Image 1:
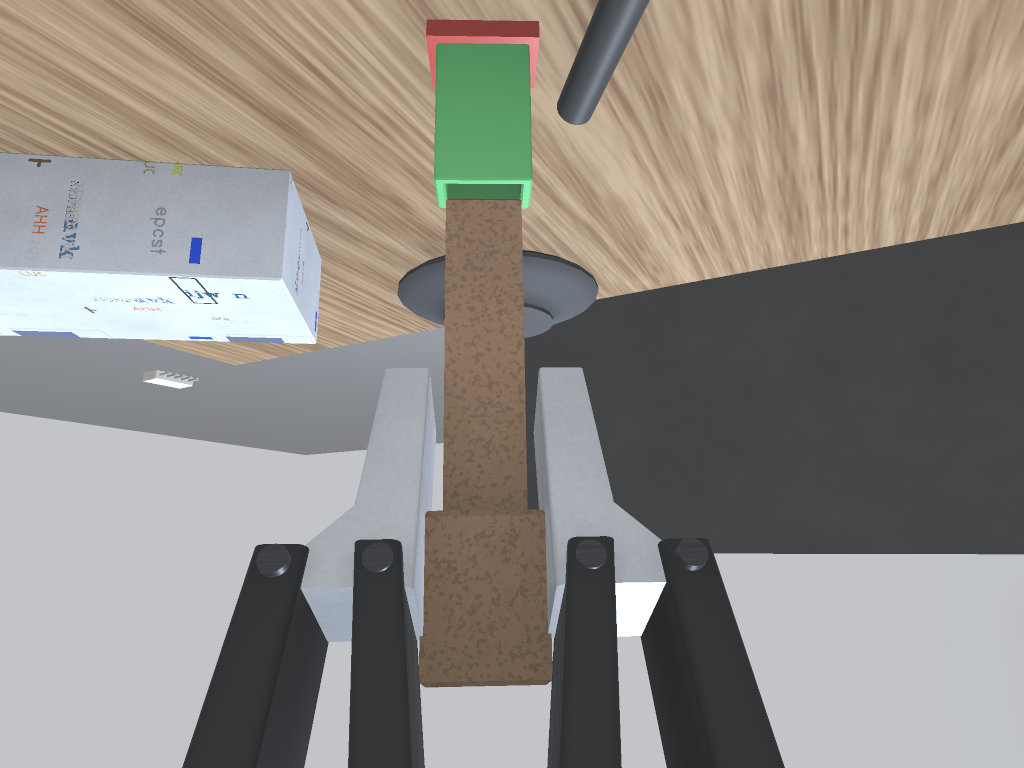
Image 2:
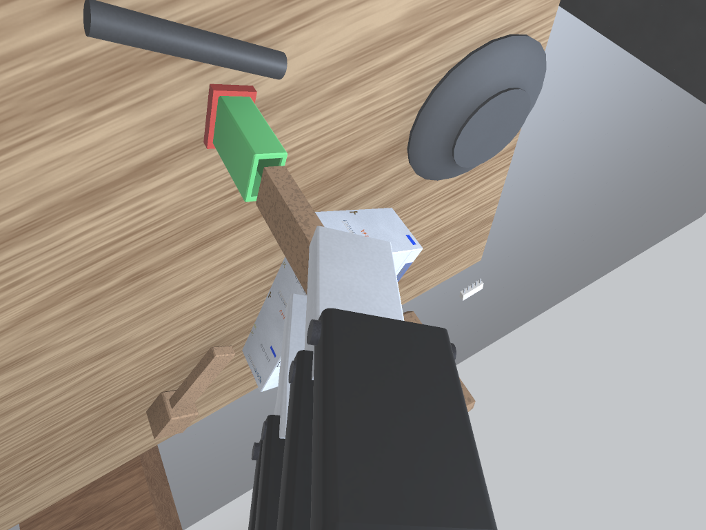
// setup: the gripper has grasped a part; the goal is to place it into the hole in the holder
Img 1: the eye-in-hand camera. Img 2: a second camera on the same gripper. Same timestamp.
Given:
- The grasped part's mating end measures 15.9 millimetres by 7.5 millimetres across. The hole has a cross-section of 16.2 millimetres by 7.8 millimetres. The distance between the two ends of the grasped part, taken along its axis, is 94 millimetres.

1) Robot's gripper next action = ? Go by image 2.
It's lined up and straight, so slide it straight in.
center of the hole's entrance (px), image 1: (483, 194)
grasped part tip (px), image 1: (483, 206)
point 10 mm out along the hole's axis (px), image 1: (483, 237)
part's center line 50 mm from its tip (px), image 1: (484, 434)
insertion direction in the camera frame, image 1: [-0.01, -0.97, 0.23]
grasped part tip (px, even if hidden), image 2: (269, 183)
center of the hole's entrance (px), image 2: (265, 178)
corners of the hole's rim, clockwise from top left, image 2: (259, 160), (281, 158), (271, 195), (251, 197)
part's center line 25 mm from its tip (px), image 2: (300, 236)
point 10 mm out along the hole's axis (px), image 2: (277, 198)
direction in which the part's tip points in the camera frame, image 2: [-0.48, -0.74, 0.46]
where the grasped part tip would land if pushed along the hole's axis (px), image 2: (266, 178)
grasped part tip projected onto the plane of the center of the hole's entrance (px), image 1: (483, 194)
